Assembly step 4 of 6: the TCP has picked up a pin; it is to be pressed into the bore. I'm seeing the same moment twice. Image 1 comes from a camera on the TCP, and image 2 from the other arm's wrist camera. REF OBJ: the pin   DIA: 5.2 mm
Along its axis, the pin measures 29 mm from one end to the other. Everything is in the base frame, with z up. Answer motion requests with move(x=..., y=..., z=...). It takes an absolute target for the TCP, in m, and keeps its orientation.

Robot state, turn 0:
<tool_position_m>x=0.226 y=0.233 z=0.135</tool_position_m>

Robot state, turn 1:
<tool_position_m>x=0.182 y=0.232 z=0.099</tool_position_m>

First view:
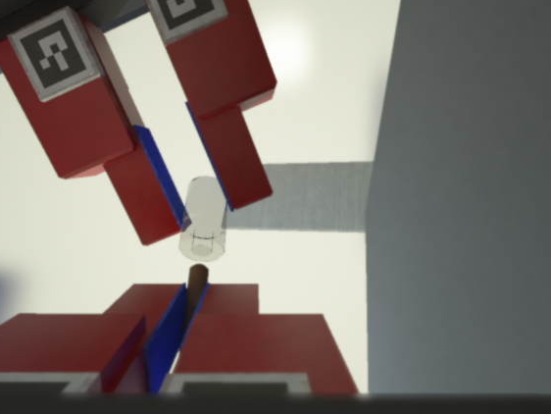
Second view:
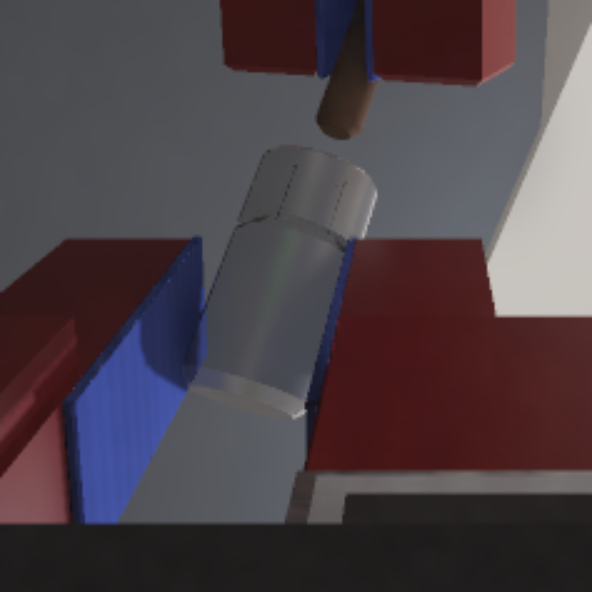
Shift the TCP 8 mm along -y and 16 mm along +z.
move(x=0.182, y=0.224, z=0.115)

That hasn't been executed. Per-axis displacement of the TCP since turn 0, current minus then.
x=-0.044 y=-0.001 z=-0.036
